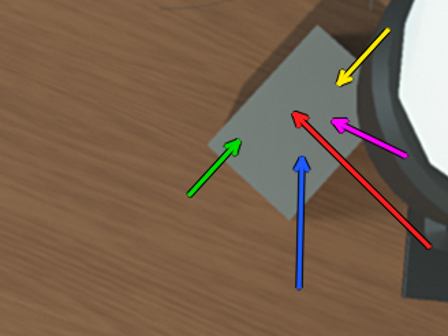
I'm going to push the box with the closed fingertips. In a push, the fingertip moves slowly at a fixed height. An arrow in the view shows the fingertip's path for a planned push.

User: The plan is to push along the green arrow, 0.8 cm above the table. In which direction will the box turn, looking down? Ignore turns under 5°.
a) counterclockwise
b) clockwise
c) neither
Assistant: b
